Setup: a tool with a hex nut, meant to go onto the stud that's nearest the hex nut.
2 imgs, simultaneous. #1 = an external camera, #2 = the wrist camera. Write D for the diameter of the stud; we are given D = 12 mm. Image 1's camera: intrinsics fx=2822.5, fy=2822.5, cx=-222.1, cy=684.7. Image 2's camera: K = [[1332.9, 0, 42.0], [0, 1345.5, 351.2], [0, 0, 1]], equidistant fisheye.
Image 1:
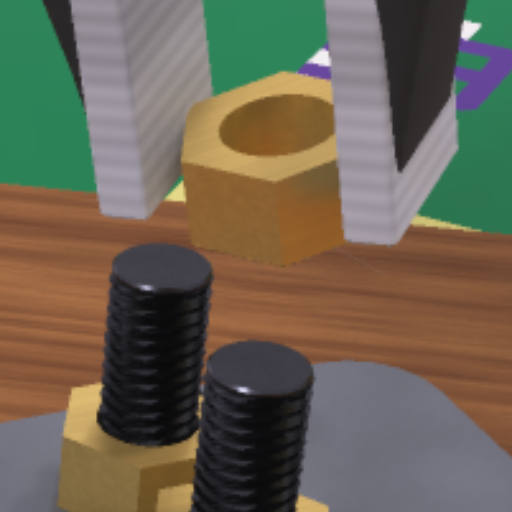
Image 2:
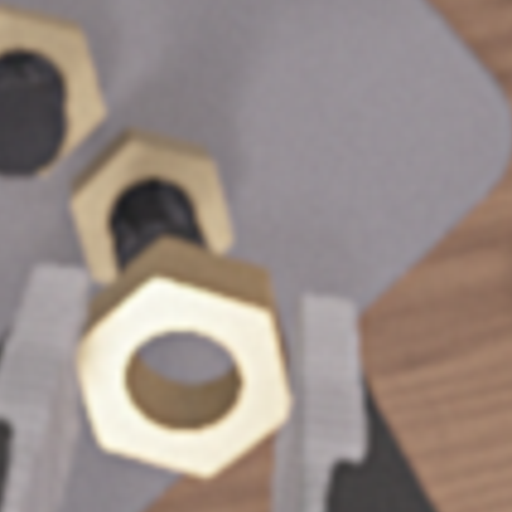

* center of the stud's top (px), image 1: [260, 365]
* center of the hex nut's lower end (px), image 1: [287, 211]
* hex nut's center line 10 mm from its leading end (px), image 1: [279, 126]
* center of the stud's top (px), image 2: [165, 272]
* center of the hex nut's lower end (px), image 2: [189, 331]
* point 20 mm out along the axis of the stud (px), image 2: [182, 335]
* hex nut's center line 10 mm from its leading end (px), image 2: [182, 380]
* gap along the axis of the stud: 18.7 mm
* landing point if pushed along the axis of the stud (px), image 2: [173, 272]
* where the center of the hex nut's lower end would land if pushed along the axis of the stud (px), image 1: [268, 367]
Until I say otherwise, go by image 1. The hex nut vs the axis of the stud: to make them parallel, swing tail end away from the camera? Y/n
yes
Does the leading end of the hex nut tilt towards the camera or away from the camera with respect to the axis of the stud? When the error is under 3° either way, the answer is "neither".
away
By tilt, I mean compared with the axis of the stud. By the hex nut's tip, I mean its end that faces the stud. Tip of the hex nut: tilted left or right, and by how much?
Right by 11°
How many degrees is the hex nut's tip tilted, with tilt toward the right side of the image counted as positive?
11°
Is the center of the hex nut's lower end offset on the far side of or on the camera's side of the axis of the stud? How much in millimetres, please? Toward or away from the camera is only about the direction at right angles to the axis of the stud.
camera's side, 0.3 mm
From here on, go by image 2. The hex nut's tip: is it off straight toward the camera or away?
Toward, by 5°.
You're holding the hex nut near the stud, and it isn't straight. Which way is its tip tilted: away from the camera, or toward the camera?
toward
